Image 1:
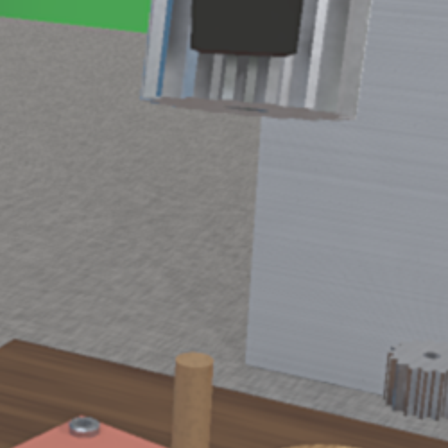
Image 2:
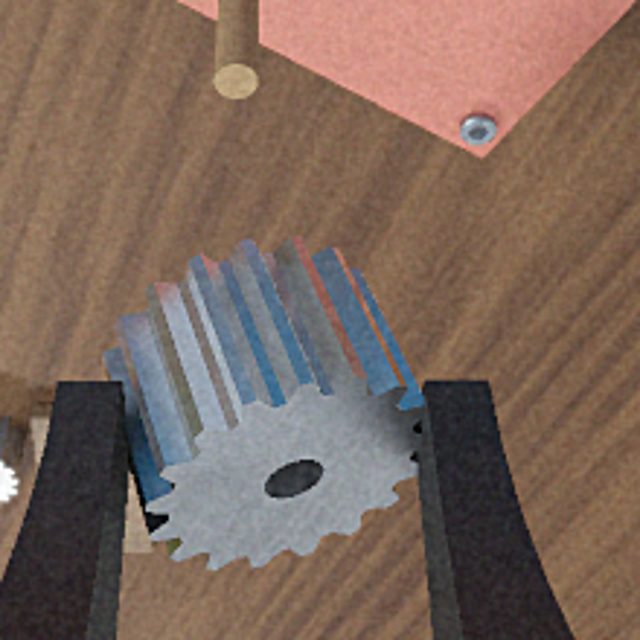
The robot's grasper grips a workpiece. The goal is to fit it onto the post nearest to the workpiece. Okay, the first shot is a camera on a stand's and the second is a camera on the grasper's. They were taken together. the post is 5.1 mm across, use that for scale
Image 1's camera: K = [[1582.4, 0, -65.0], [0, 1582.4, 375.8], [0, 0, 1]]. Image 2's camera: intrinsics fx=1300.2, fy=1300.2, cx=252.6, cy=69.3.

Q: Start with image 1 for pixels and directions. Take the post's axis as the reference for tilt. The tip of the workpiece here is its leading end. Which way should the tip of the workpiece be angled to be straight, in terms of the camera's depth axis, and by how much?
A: Away from the camera, 18.1°

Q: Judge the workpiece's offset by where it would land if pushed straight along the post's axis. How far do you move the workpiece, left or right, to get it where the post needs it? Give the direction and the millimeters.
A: 4.9 mm left

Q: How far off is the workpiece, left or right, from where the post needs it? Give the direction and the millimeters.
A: 4.9 mm right

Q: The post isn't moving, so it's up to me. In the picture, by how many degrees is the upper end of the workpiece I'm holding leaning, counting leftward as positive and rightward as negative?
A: -3.8°
